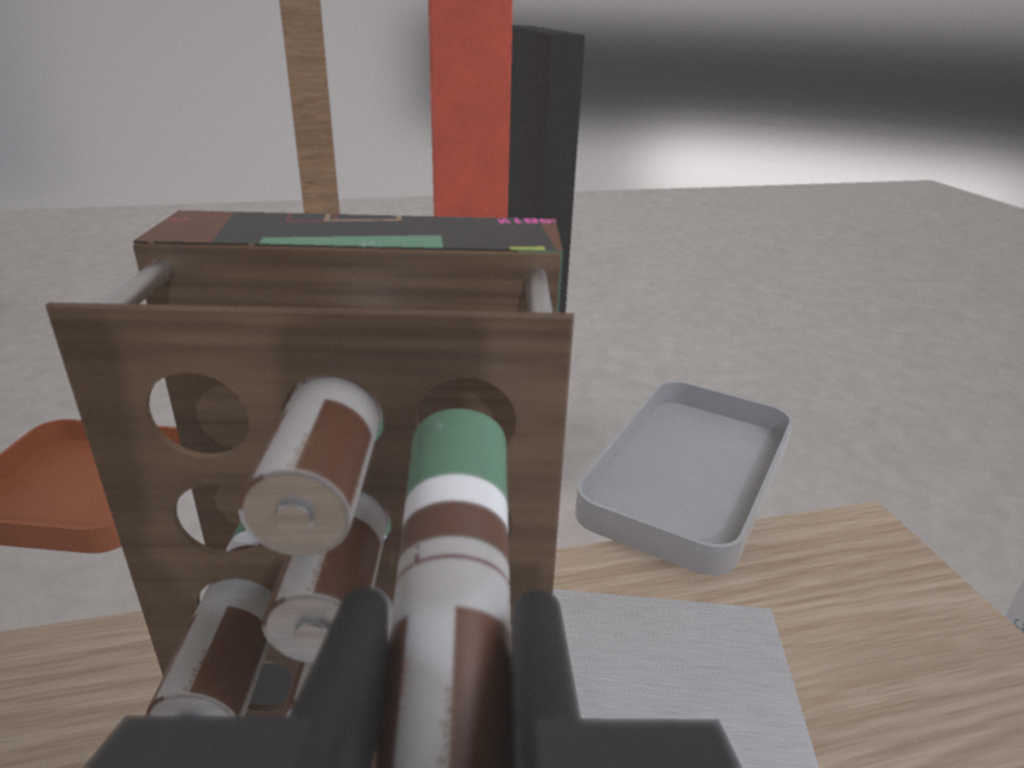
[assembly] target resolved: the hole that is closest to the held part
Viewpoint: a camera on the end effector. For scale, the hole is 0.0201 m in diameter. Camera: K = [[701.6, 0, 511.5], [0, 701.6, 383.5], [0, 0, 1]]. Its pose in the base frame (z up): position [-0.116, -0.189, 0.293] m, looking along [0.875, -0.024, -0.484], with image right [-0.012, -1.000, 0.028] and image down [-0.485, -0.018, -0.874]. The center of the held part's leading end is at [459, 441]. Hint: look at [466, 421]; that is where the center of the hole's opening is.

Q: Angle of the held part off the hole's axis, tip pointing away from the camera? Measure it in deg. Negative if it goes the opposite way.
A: -11.0

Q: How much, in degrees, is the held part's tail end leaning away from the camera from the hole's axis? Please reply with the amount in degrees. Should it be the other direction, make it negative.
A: 11.0

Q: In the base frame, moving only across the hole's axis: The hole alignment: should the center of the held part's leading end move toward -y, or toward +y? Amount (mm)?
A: 1.3 mm -y

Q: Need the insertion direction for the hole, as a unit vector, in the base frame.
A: [1.00, 0.00, 0.00]

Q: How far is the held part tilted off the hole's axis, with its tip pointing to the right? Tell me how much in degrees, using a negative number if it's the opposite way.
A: -1.9

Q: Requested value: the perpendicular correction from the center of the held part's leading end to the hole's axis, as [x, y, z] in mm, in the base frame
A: [0.0, -1.3, 2.4]

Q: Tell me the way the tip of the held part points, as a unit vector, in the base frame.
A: [0.98, 0.02, 0.19]

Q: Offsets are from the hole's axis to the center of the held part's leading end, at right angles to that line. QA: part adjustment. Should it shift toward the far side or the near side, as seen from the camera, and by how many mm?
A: Near side, 2.5 mm

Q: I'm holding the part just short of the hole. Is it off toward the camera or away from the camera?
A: It's off away from the camera.

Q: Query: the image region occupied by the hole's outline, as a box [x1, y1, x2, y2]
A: [416, 378, 516, 462]

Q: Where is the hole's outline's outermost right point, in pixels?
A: [516, 425]

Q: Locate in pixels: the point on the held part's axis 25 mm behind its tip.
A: [454, 544]

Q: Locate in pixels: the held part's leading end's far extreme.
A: [456, 472]

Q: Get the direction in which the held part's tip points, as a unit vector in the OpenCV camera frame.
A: [-0.03, -0.64, 0.76]

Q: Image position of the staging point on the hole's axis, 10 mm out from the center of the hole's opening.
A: [464, 449]

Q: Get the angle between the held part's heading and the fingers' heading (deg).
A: 30.3

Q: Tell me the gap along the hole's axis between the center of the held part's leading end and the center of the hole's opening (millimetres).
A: 3.6

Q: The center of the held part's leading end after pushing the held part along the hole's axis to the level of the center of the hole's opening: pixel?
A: [460, 431]

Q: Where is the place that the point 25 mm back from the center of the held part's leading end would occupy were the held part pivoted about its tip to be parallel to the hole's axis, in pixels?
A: [451, 524]

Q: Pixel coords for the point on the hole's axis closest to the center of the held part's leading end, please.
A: [465, 431]
